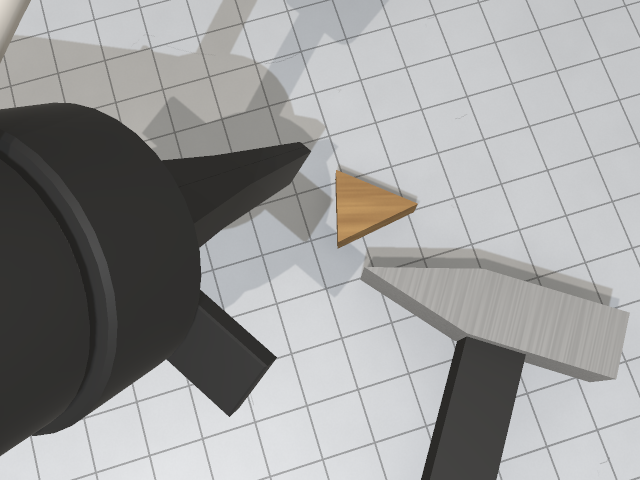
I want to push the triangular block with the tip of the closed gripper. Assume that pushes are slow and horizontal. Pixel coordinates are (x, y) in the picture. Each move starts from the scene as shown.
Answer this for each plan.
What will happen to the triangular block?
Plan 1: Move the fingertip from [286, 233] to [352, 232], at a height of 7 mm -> It slides, and turns counterclockwise by about 30° (seen from above).
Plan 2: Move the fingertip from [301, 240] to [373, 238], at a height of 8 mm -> It slides, and turns counterclockwise by about 50° (seen from above).
